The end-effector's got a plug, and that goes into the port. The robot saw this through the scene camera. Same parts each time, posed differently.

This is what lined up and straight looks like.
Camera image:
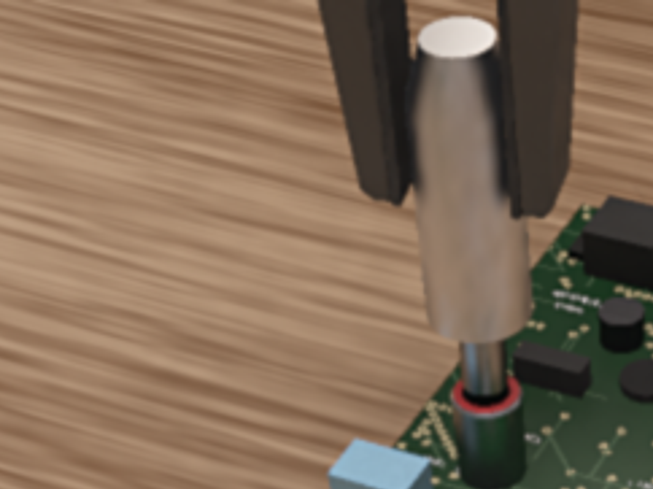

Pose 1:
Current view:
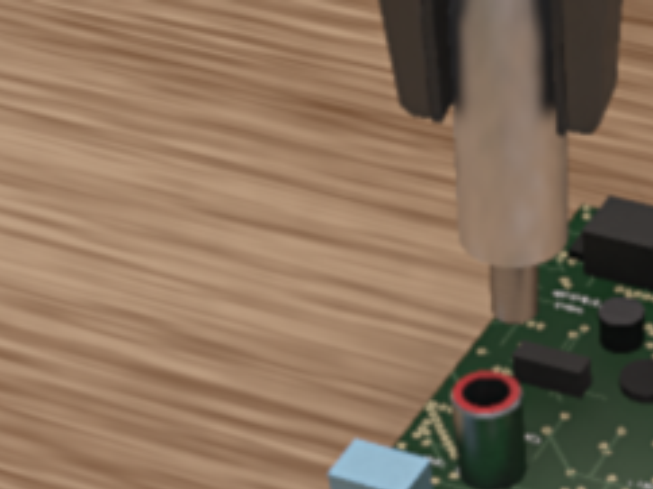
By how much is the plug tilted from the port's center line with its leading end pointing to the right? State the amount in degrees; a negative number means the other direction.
-2
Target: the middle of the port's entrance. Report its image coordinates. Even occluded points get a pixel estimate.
(486, 392)
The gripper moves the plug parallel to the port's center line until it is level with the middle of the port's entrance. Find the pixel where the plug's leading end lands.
(520, 390)
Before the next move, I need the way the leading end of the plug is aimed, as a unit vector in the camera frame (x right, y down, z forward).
[-0.01, 0.69, 0.72]
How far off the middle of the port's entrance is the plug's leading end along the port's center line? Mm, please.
11 mm

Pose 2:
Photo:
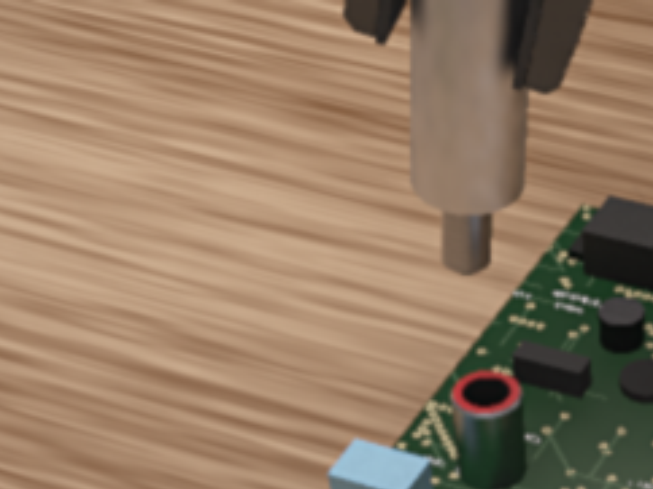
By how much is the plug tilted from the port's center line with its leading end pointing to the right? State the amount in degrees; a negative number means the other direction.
-5
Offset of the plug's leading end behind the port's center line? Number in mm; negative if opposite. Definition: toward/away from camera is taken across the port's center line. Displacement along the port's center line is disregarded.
-4
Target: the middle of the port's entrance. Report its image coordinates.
(486, 392)
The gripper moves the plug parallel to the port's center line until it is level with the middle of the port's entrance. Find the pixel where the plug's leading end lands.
(478, 414)
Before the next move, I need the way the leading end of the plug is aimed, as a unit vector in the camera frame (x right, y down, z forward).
[-0.06, 0.68, 0.73]
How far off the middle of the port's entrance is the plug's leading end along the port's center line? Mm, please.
21 mm

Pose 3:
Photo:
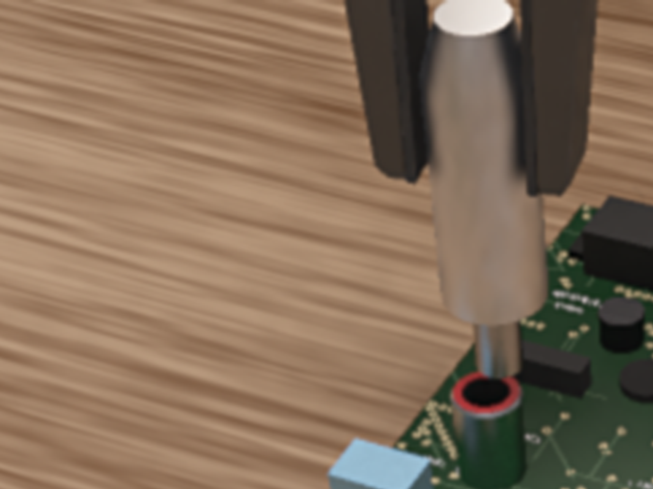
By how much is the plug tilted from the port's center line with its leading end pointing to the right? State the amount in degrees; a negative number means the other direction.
0
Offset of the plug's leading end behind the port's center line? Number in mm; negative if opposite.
-1
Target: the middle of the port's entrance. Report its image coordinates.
(486, 392)
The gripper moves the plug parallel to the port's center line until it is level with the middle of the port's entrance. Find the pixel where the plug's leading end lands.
(502, 394)
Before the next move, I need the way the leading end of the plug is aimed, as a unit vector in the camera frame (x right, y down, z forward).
[0.03, 0.69, 0.72]
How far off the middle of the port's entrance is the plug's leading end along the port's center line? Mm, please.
4 mm

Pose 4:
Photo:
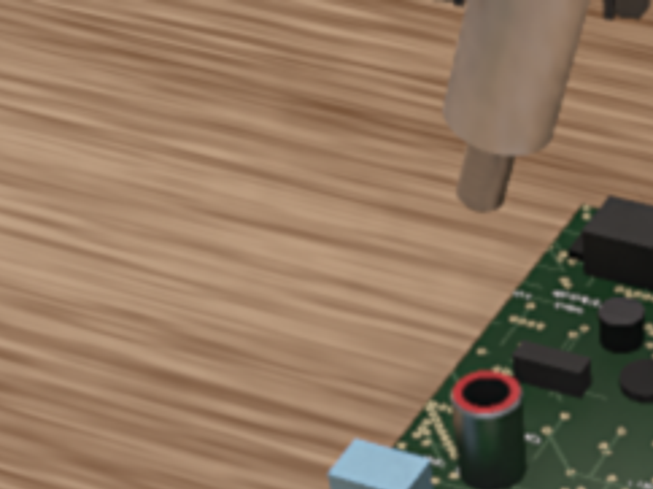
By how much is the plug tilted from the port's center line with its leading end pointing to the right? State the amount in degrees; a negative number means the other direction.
-15
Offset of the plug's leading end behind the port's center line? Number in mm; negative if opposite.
3
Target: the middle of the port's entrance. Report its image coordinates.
(486, 392)
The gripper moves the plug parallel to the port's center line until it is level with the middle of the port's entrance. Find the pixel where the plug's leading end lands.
(492, 376)
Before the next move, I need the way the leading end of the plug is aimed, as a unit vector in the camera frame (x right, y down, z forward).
[-0.24, 0.64, 0.73]
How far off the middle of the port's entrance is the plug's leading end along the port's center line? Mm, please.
25 mm
